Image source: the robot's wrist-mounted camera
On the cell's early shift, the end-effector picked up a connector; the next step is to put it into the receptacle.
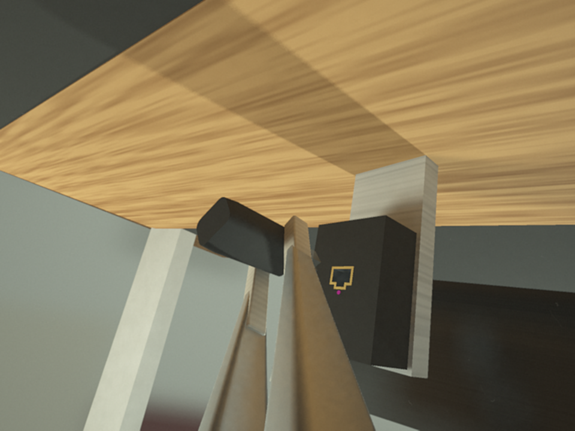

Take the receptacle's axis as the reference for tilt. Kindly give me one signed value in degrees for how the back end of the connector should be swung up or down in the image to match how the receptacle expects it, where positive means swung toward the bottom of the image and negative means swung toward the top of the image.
+3°
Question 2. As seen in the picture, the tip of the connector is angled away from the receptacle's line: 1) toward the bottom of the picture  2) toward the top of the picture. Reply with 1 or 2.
1
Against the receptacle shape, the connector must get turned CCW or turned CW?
CW
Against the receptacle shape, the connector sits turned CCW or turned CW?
CCW
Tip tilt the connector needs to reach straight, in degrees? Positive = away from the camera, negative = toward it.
-8°
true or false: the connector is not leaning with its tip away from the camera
false
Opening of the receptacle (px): (341, 275)
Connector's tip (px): (309, 264)
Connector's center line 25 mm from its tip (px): (272, 247)
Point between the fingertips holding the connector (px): (277, 245)
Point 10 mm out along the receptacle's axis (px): (327, 270)
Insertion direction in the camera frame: [0.75, 0.34, 0.57]
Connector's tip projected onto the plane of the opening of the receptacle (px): (343, 276)
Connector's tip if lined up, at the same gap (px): (307, 263)
